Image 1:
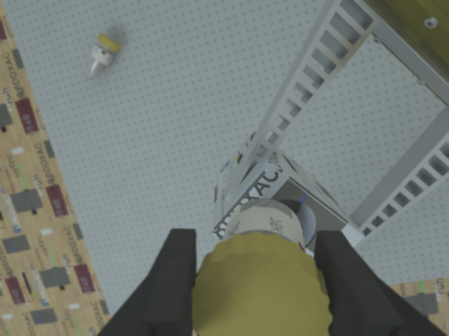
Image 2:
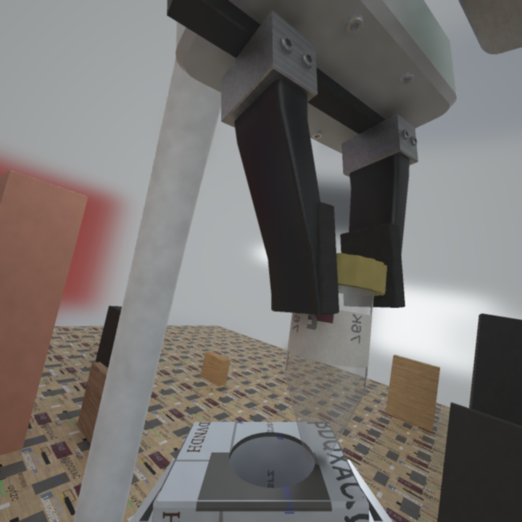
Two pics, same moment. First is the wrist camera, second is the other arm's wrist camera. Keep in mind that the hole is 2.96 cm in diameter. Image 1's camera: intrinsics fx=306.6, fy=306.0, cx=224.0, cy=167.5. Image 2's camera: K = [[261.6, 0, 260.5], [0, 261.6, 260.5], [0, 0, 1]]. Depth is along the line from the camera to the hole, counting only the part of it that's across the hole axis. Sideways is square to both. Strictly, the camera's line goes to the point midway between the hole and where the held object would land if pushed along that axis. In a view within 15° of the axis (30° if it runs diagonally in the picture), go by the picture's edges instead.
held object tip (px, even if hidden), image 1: [265, 207]
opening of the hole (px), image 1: [285, 228]
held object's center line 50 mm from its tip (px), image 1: [260, 272]
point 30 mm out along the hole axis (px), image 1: [301, 268]
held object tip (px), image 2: [315, 458]
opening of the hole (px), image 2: [271, 455]
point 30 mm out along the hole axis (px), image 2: [271, 366]
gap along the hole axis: 0.7 mm
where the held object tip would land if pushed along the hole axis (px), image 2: [315, 460]
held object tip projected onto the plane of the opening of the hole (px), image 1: [265, 206]
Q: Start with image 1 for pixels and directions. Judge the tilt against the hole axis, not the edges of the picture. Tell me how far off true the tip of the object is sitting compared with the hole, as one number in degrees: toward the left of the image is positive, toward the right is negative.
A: -8.1°
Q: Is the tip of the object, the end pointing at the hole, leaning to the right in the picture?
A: Yes
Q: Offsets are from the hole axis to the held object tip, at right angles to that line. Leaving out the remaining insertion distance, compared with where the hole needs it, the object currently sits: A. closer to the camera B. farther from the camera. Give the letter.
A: A
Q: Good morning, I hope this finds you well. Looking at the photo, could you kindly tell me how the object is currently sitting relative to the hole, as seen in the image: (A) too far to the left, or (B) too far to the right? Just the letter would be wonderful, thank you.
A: A
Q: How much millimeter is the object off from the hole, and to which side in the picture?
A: 5.3 mm to the left
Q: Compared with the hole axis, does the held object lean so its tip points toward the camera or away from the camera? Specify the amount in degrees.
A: away, 5.3°
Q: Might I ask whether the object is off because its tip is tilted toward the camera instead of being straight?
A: No
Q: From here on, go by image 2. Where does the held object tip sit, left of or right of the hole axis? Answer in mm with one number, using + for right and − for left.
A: 14.9
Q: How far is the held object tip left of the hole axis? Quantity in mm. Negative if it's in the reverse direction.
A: -14.9
